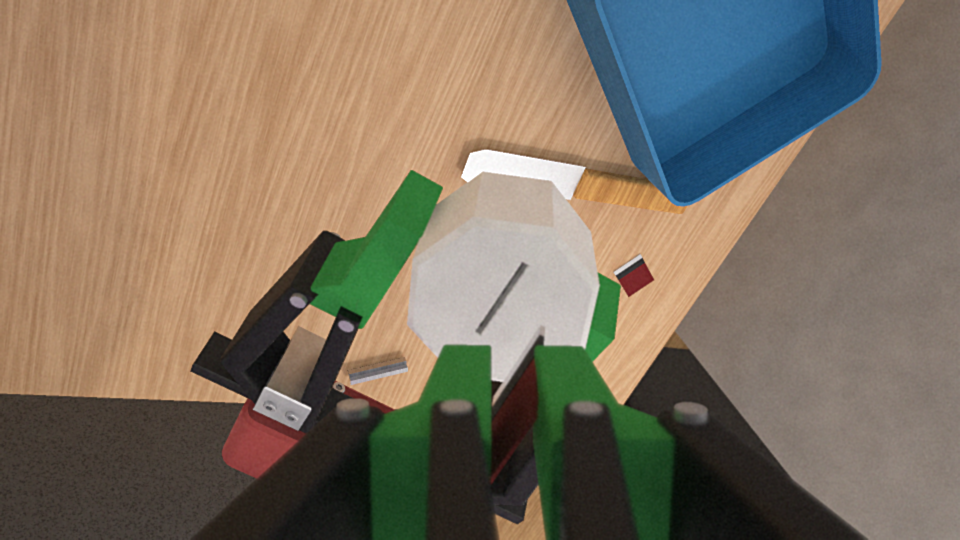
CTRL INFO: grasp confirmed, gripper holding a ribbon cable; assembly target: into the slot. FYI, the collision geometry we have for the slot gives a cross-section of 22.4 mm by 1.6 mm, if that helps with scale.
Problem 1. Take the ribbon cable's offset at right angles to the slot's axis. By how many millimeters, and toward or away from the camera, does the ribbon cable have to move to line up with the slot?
7 mm toward the camera.

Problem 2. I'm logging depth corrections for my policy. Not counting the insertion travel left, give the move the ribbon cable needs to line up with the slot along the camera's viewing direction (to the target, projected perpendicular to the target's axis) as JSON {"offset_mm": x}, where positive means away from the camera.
{"offset_mm": -7}

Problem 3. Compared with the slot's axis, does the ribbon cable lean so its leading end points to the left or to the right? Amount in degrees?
right, 3°

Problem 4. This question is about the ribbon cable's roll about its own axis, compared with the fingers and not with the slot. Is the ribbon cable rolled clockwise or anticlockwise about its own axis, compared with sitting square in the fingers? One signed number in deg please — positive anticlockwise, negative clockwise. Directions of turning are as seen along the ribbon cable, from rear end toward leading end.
-27

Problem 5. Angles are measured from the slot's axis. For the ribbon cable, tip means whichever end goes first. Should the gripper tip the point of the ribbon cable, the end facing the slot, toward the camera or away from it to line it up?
Toward the camera

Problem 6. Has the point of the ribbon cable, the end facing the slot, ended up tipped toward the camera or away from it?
Away from it

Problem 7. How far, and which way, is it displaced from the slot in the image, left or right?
5 mm right

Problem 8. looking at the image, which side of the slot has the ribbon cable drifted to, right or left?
right

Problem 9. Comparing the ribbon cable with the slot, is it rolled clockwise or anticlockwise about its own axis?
anticlockwise

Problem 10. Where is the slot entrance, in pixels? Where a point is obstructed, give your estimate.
[500, 299]

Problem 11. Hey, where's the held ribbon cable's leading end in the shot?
[518, 362]

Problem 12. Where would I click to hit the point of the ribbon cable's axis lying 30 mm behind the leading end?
[507, 452]

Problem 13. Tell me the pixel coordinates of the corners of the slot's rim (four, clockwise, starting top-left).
[522, 262], [528, 265], [480, 335], [474, 332]

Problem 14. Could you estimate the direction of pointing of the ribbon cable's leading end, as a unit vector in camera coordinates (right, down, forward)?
[0.12, -0.43, 0.89]

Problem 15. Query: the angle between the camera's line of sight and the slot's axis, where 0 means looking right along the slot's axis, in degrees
30°

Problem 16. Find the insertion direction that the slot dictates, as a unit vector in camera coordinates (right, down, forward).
[0.07, -0.46, 0.88]

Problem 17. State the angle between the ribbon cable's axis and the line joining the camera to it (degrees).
33°

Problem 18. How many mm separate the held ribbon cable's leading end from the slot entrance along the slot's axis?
16 mm

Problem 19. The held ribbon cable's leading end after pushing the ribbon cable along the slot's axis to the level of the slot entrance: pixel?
[520, 325]
